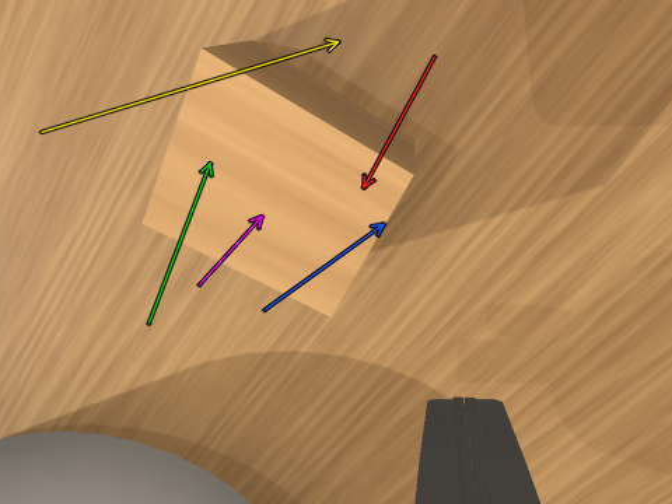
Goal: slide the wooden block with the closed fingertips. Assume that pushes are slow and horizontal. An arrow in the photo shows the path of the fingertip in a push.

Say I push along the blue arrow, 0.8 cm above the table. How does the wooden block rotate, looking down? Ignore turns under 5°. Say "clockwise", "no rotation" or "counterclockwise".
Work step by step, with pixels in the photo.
The push goes from (264, 310) to (383, 224).
In the photo, it goes mostly right.
The center of mass is at (291, 178). Projected to the push's height, it's at (298, 168).
The push's line passes below the center of mass.
Pushing right, below the center of mass, turns it counterclockwise.
Answer: counterclockwise
